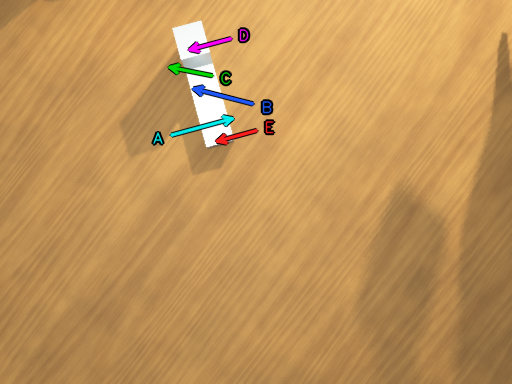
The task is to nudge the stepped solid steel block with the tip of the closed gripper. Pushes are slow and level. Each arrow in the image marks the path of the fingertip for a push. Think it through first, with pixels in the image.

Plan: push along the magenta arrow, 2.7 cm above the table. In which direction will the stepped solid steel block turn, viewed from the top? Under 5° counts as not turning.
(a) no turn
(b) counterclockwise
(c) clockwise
Center of mass: (201, 74)
Path: (230, 38) to (190, 49)
Looking along the push, its line passes 2.4 cm right of the center of mass.
Pushing on the right turns it counterclockwise.
Answer: b
